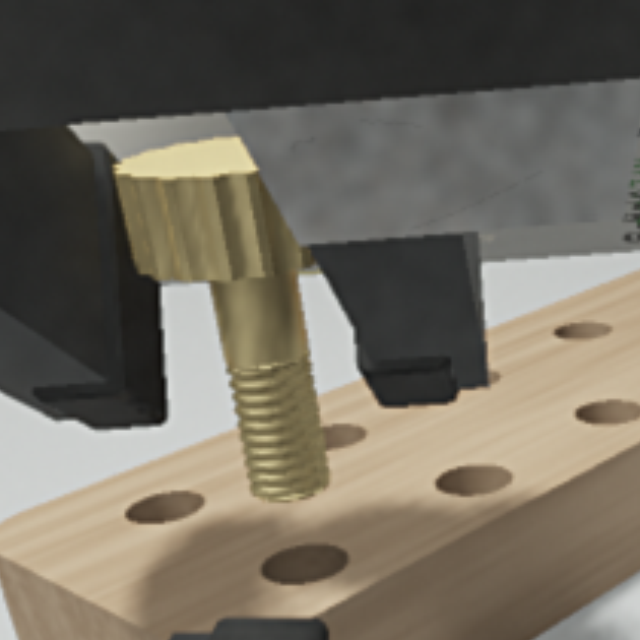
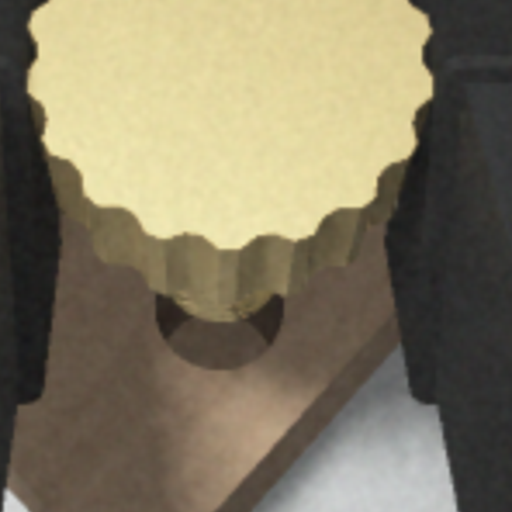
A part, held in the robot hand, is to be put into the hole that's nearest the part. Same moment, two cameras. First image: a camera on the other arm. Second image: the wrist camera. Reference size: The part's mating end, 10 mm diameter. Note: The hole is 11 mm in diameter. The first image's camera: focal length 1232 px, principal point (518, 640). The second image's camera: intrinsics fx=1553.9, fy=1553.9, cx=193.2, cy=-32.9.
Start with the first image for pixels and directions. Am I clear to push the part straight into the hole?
Yes. It's lined up and straight, so slide it straight in.
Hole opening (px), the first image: (304, 563)
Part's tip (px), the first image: (291, 486)
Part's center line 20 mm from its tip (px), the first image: (261, 321)
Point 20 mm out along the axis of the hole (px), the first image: (277, 409)
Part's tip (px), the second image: (220, 264)
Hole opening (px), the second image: (219, 306)
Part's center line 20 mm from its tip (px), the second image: (224, 168)
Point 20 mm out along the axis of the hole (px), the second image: (222, 223)
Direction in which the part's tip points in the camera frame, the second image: [0.00, 0.50, 0.87]
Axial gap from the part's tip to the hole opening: 10.2 mm
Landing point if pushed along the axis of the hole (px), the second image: (219, 304)
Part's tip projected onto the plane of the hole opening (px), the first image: (305, 563)
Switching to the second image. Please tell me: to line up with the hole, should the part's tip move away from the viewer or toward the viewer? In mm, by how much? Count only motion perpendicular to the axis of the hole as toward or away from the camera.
0.2 mm toward
